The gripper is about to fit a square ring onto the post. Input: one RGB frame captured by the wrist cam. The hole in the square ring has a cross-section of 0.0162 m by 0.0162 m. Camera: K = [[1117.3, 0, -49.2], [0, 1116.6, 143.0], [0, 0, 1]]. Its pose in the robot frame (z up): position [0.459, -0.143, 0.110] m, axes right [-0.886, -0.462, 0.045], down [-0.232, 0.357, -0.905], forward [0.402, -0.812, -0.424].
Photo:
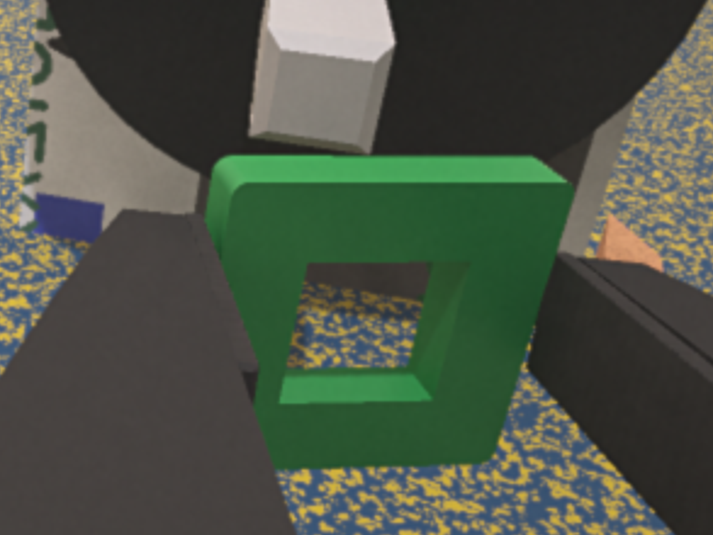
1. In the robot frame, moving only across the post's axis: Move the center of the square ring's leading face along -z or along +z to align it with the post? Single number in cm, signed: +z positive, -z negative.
0.9
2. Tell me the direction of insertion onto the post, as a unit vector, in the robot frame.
[0.20, -0.98, 0.00]
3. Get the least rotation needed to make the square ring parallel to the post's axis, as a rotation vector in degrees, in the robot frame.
[-1, 0, -21]
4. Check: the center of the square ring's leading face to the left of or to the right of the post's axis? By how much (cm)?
0.2 cm right
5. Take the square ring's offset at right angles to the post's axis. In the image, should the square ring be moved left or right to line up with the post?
Left
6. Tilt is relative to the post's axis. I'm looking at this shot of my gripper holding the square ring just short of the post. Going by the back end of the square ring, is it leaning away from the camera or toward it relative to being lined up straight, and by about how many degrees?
Away from the camera, 4°
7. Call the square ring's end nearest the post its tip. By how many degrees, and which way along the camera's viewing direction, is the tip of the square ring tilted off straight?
4° toward the camera
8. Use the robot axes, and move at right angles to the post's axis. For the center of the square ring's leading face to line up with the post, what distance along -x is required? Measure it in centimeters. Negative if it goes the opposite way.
-0.4
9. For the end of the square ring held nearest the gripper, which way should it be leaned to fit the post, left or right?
left
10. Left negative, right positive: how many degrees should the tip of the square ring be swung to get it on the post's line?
21°
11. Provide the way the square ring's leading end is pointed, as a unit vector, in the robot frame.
[0.54, -0.84, -0.02]
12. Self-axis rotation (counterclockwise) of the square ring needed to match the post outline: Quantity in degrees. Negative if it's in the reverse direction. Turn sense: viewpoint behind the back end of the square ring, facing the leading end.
0
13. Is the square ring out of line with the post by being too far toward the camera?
No
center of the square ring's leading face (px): (348, 302)
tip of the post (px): (319, 97)
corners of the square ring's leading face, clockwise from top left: (213, 154), (543, 155), (463, 429), (169, 436)
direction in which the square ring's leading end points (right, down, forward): [-0.09, -0.41, 0.91]
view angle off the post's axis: 21°
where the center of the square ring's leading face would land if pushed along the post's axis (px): (339, 167)
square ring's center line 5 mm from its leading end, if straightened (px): (349, 328)
